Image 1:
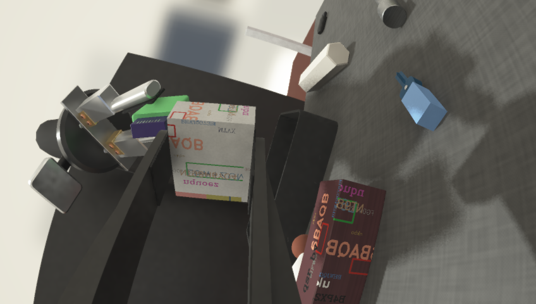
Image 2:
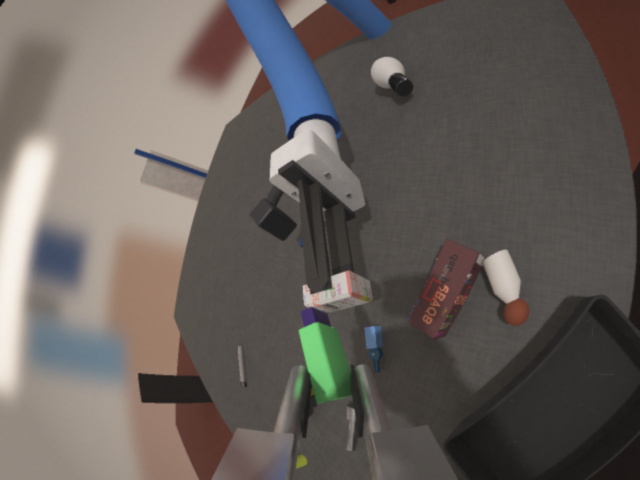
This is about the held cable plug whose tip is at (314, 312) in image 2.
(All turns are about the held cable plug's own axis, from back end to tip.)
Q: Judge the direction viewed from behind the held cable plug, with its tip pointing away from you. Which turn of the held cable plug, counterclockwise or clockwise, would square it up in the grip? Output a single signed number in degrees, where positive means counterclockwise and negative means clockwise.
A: -28.6
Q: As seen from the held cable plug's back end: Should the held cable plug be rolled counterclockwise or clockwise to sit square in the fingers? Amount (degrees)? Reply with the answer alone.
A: clockwise, 28.6°
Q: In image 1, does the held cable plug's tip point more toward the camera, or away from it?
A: toward
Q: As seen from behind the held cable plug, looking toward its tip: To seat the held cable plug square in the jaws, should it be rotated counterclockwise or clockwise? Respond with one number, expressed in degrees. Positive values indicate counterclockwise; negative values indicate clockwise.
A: -28.6
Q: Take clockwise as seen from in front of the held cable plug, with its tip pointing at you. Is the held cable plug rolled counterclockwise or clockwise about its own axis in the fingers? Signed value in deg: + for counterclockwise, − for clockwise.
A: -28.6
